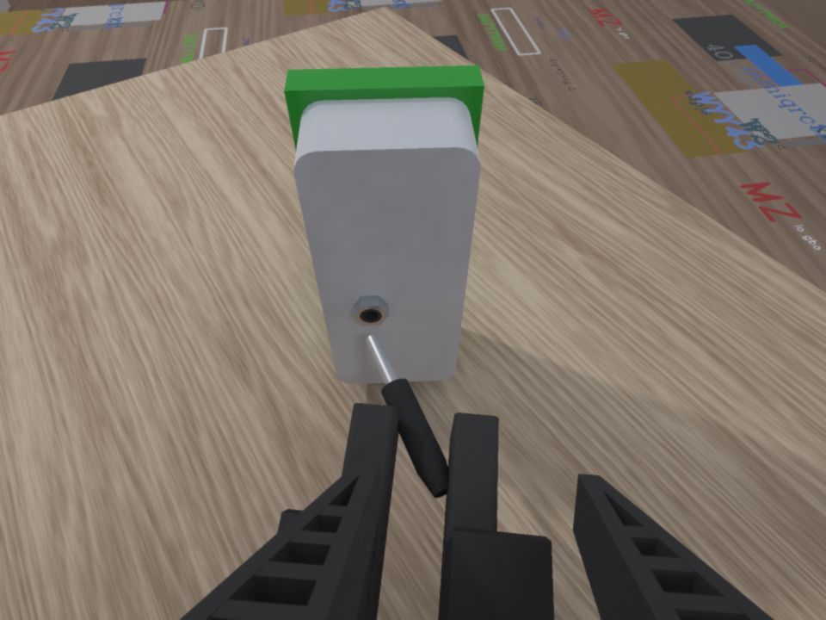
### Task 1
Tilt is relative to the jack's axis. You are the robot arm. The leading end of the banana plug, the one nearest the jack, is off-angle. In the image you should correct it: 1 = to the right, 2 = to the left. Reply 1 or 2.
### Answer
1

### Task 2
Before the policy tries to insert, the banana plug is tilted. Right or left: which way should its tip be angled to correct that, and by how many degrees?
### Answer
Right, 21 degrees

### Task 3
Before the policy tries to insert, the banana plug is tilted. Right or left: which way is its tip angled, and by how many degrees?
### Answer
Left, 21 degrees

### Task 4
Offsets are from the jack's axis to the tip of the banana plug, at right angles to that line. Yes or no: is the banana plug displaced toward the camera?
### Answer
No
